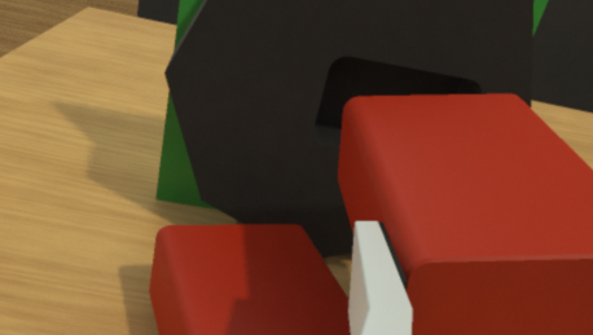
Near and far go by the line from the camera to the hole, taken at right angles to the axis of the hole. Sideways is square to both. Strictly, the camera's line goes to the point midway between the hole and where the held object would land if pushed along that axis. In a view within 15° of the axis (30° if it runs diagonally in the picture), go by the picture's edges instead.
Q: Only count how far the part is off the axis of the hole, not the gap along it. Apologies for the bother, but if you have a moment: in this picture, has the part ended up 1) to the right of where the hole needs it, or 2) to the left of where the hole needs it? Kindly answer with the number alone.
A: 1
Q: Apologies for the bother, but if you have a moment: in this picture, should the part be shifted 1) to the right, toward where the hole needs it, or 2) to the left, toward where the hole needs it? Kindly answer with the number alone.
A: 2
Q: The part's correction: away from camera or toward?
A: Away from the camera.
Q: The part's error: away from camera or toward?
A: Toward the camera.
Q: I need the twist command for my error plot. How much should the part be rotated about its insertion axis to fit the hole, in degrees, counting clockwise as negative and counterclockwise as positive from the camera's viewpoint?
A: -11.1°
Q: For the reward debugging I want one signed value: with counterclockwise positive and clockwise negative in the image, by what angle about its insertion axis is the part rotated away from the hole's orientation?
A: 11.1°
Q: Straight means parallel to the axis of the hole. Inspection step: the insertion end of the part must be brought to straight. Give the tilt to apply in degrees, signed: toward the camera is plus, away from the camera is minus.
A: -4.0°
